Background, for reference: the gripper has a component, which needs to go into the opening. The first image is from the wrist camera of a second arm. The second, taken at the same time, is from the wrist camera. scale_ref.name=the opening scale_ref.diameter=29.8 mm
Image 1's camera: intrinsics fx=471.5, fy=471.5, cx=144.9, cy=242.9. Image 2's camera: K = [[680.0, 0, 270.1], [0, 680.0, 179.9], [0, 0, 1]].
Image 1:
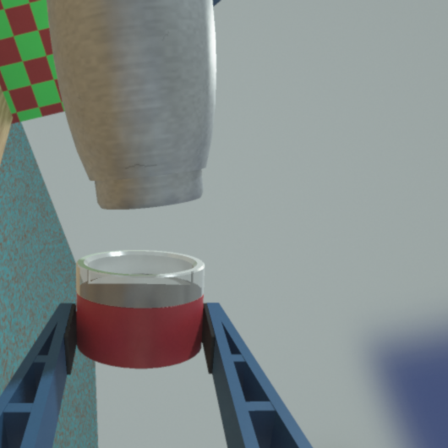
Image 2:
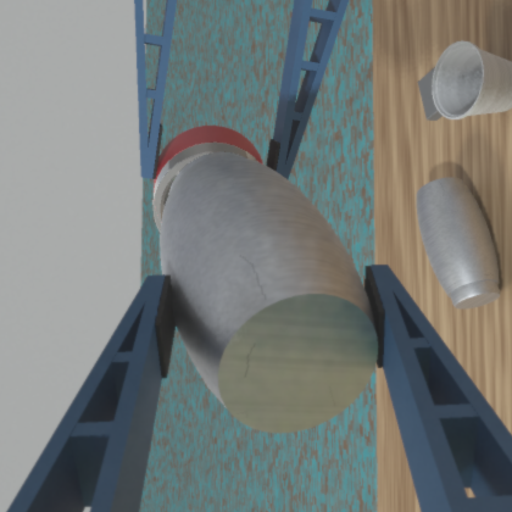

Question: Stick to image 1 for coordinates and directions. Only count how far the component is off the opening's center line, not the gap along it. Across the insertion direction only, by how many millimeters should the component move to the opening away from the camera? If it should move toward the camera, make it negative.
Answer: +11.5 mm
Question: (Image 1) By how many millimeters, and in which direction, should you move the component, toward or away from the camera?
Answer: 11.5 mm away from the camera
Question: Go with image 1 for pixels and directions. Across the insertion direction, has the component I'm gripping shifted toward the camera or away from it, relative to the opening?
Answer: It has shifted toward the camera.
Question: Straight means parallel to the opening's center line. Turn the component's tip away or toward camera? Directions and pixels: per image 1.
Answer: toward
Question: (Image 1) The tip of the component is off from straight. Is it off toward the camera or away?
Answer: away
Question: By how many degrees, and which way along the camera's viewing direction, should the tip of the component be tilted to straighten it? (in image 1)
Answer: 2° toward the camera
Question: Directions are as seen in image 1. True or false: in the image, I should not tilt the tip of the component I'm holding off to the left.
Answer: False
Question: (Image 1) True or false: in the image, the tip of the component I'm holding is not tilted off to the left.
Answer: True
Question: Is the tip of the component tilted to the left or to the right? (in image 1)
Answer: The tip is tilted to the right.
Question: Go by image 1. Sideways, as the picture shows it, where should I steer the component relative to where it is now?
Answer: Further left
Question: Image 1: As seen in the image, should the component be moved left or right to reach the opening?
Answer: Left
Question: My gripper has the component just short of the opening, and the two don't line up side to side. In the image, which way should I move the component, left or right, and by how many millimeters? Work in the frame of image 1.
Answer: Left, 2.5 mm
